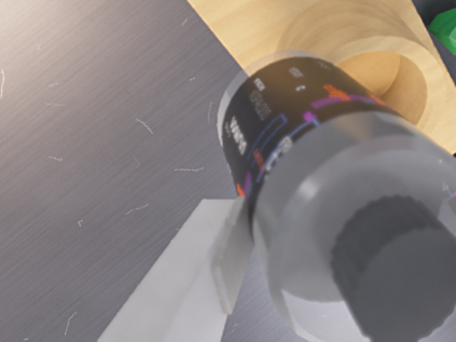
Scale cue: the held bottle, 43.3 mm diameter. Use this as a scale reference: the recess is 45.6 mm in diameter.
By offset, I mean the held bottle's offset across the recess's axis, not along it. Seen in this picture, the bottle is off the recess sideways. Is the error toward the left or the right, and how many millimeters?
Toward the left, 26 mm
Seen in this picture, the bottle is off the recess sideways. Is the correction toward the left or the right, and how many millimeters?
Toward the right, 26 mm
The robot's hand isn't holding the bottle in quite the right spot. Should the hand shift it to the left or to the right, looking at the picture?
It should shift it to the right.
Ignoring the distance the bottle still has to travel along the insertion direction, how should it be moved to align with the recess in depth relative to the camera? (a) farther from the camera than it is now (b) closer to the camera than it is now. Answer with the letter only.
a
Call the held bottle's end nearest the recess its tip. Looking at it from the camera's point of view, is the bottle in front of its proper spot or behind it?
front
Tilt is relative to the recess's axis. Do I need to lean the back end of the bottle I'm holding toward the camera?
No.
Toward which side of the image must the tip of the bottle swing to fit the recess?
Right
